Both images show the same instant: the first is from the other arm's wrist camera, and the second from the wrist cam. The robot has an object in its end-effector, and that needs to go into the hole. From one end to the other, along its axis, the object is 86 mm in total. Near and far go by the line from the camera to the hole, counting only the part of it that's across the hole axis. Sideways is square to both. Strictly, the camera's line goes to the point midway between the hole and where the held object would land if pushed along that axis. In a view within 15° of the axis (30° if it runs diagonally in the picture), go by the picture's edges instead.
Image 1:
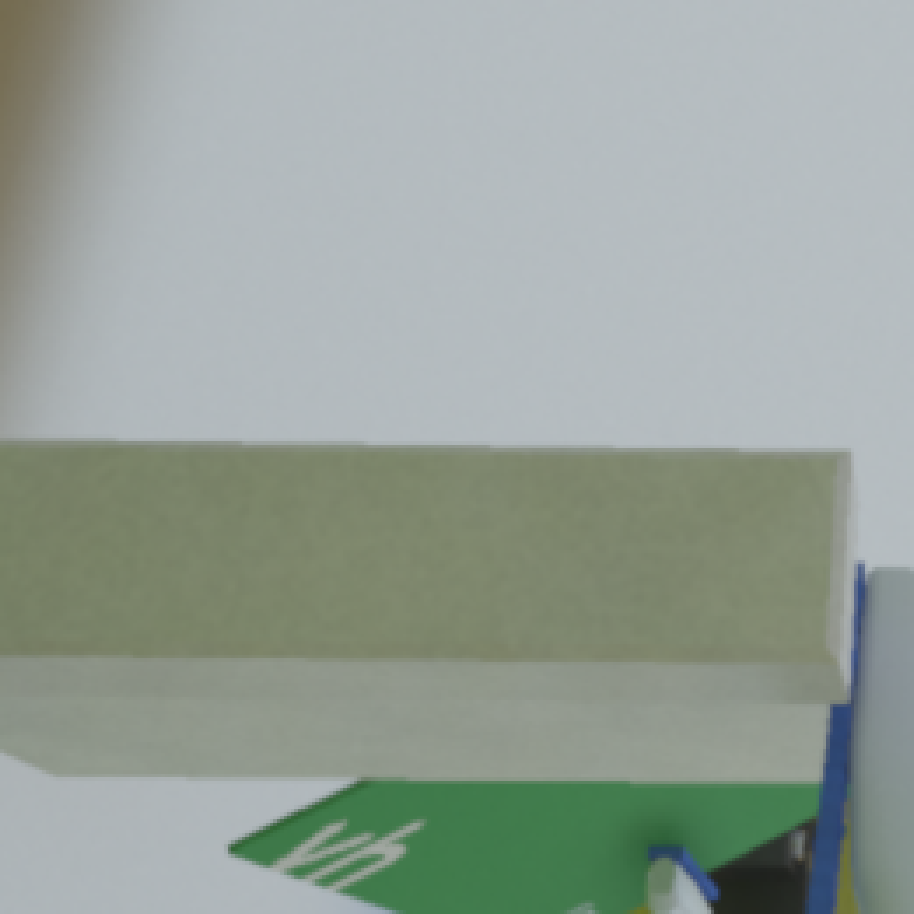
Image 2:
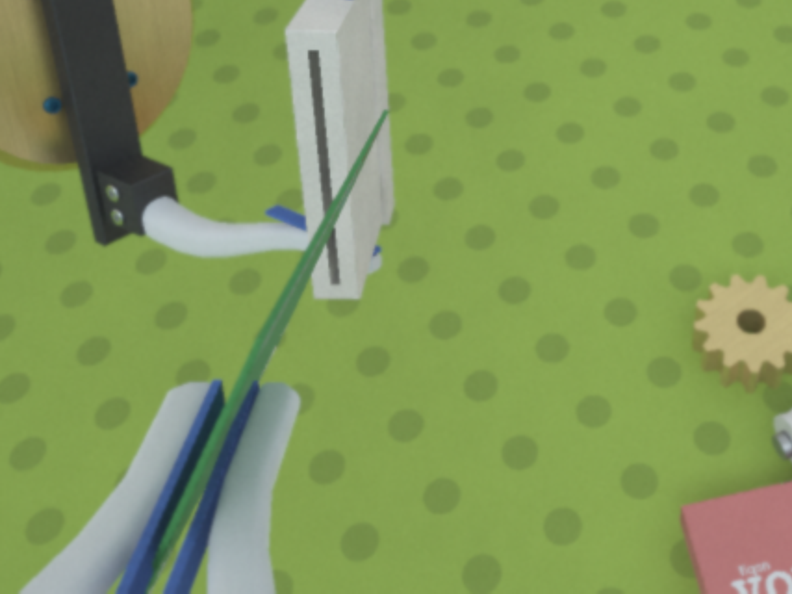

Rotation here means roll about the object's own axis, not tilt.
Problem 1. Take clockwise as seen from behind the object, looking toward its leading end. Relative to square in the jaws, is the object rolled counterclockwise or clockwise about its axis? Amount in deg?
26.0° clockwise

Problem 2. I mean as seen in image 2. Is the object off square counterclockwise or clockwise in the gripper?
clockwise
